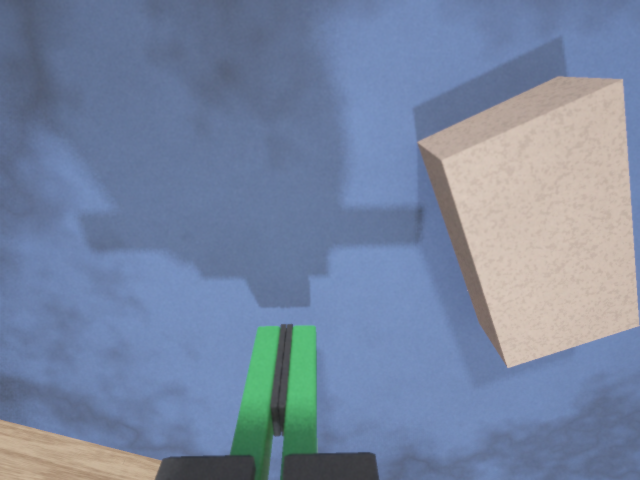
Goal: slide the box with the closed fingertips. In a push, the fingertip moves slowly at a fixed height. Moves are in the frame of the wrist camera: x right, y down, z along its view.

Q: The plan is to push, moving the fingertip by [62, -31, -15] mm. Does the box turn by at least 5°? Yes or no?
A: Yes

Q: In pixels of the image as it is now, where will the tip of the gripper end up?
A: [518, 235]

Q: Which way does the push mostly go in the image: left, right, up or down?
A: right

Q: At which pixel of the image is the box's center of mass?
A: [530, 235]

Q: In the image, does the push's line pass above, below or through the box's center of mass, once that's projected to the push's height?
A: Above it

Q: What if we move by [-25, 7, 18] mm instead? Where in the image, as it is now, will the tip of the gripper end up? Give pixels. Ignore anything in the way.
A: [222, 341]
